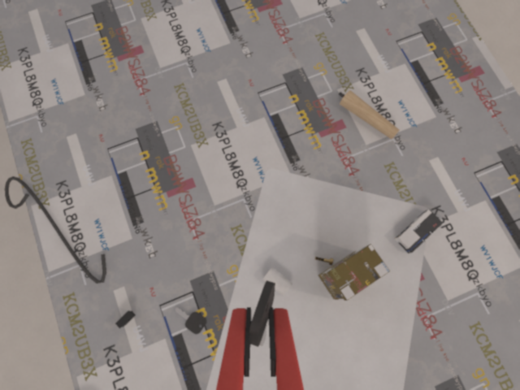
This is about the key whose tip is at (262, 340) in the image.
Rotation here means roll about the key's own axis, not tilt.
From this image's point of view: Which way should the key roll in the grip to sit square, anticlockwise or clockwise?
anticlockwise
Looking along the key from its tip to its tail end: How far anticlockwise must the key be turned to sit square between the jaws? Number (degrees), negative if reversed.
-18
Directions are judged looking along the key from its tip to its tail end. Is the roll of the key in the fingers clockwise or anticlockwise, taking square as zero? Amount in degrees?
anticlockwise, 18°
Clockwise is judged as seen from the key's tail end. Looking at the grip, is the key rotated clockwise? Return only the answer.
yes
